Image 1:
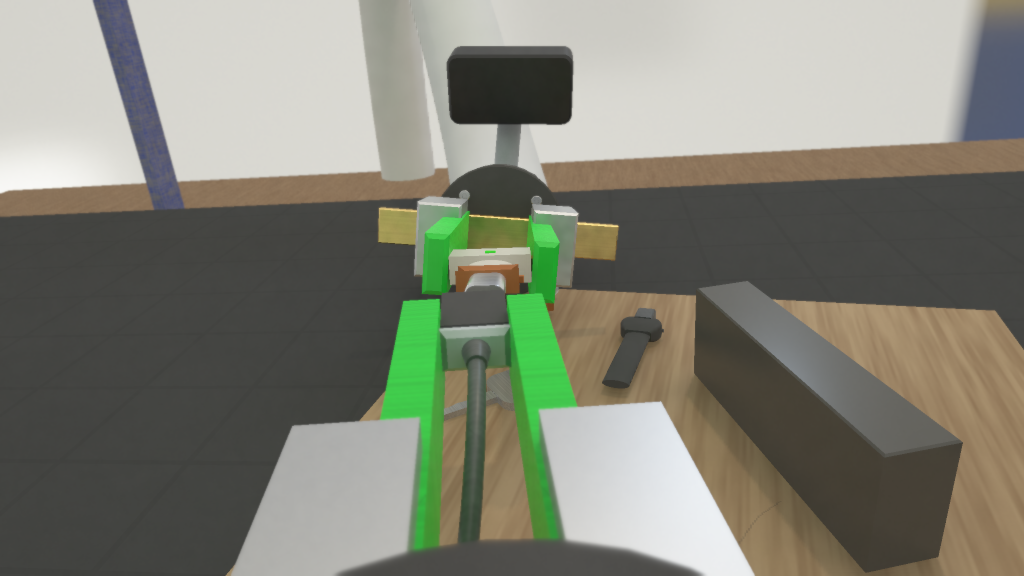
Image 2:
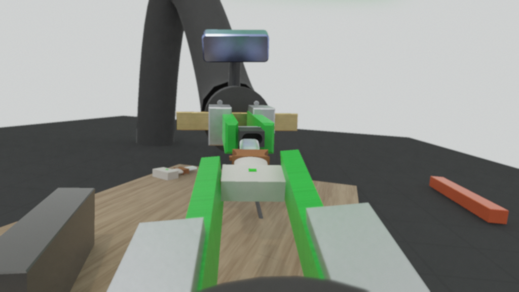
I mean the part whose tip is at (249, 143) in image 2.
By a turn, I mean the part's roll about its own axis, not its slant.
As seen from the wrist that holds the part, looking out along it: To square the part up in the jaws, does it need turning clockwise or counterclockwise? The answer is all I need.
Counterclockwise
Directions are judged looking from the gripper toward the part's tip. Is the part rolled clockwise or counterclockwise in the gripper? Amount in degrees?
Clockwise, 6°
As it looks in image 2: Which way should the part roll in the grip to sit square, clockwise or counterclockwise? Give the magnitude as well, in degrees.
Counterclockwise, 6°
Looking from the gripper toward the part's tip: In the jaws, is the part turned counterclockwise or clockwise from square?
Clockwise
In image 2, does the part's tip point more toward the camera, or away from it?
Away
